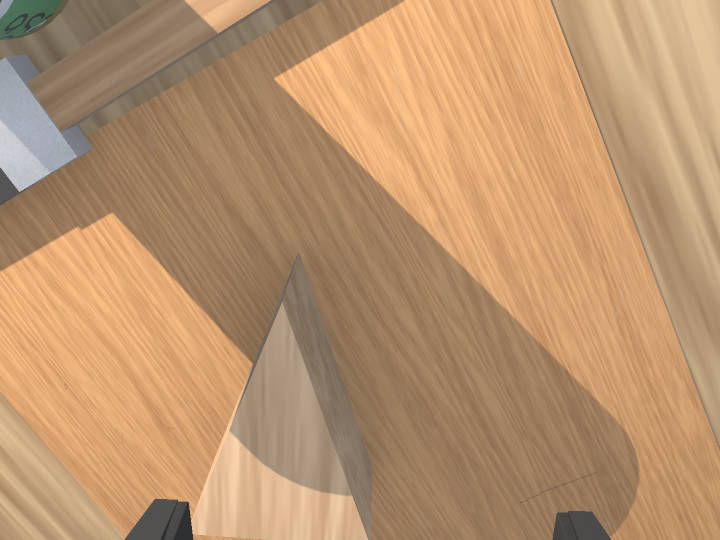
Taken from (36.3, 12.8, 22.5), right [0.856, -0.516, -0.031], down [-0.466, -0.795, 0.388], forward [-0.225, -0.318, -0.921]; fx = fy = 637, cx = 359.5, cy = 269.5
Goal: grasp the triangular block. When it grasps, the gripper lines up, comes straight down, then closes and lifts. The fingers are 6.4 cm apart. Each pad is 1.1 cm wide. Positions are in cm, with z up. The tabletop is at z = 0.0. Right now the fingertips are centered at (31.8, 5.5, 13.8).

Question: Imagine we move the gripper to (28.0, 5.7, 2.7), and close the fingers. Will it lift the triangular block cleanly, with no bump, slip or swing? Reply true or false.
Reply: true
